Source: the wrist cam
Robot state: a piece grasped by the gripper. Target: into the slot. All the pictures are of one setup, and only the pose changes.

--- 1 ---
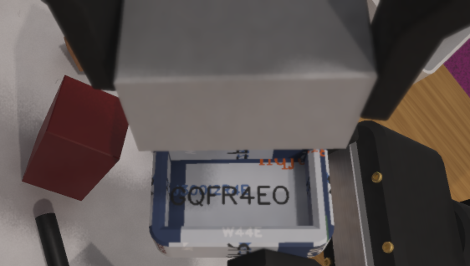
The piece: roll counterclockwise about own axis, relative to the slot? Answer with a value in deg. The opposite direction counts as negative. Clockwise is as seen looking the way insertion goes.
0.0
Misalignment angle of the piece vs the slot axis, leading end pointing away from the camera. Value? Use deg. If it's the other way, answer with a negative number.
0.0
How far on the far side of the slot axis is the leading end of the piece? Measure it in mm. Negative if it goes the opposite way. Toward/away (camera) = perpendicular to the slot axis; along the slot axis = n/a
-0.5
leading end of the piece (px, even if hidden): (239, 100)
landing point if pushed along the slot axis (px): (237, 185)
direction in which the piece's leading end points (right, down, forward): [0.07, 0.38, 0.92]
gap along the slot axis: 57.4 mm

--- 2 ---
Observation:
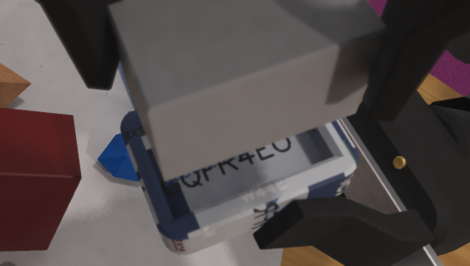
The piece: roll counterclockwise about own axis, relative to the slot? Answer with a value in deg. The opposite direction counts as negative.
-0.6
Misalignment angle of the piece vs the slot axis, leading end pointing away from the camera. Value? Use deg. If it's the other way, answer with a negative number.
-0.4
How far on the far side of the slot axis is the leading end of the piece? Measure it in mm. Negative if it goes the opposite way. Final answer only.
-3.0
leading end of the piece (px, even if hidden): (238, 102)
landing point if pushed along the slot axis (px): (238, 151)
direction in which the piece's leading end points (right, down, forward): [0.05, 0.41, 0.91]
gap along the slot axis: 27.2 mm

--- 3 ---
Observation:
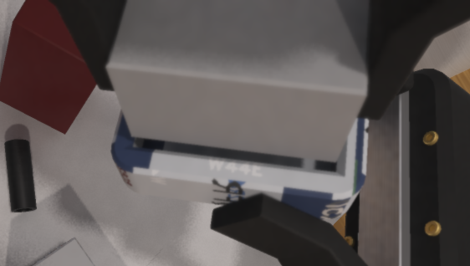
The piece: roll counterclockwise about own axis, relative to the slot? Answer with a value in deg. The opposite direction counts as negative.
0.0
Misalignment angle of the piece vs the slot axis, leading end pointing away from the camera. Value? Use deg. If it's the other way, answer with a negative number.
0.4
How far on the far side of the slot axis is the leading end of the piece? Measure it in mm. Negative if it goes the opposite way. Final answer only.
0.0
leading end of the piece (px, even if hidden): (239, 100)
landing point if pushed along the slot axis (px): (239, 104)
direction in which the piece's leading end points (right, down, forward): [0.06, 0.37, 0.93]
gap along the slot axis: 1.8 mm

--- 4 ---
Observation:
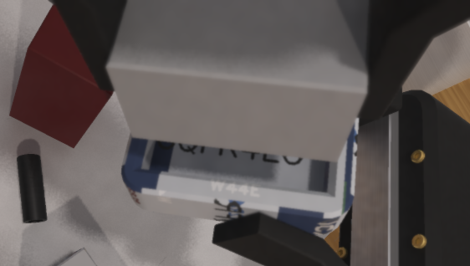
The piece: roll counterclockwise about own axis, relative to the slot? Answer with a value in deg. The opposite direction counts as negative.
0.0
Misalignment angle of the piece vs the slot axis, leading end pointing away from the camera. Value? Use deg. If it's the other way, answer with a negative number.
0.0
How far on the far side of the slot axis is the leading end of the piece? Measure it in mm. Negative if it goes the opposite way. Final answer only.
0.0
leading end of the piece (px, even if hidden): (240, 100)
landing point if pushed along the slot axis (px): (239, 129)
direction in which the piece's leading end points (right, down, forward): [0.07, 0.38, 0.92]
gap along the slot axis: 15.4 mm

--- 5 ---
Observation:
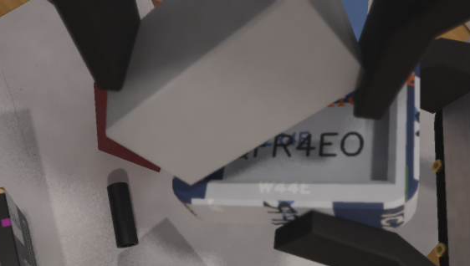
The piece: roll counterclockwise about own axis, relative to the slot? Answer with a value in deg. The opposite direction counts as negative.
18.3
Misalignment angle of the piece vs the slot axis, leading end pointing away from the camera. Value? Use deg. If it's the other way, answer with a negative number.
-8.7
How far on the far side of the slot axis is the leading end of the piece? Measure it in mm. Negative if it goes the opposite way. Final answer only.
2.1
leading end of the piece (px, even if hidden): (263, 95)
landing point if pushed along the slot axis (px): (275, 124)
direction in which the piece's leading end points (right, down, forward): [0.67, 0.37, 0.64]
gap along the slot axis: 15.0 mm
